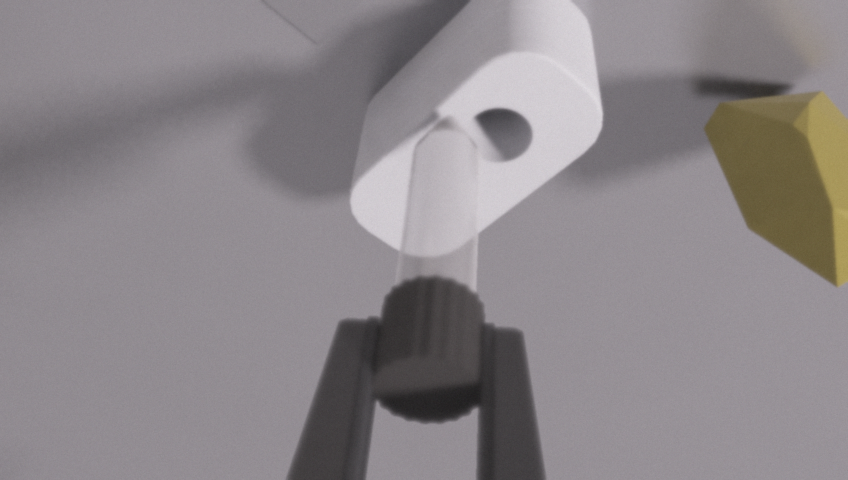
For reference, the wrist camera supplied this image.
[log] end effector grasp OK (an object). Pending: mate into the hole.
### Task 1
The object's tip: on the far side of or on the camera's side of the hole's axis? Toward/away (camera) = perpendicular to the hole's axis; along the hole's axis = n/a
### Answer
camera's side
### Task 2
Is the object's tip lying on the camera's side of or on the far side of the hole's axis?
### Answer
camera's side
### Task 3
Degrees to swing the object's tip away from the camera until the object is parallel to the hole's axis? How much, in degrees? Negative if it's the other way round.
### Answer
0
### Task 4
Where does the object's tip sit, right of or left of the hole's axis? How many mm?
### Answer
8.6 mm left
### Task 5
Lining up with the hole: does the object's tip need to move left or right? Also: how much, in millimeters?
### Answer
8.6 mm right
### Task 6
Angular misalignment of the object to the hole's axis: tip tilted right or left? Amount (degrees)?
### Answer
0°
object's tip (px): (449, 121)
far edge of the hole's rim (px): (496, 162)
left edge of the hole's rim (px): (464, 134)
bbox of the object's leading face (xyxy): [441, 115, 457, 128]
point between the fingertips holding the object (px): (430, 342)
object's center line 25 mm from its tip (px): (441, 220)
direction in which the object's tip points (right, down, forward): [0.07, -0.69, 0.72]
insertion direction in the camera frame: [0.07, -0.69, 0.72]
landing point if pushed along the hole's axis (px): (450, 111)
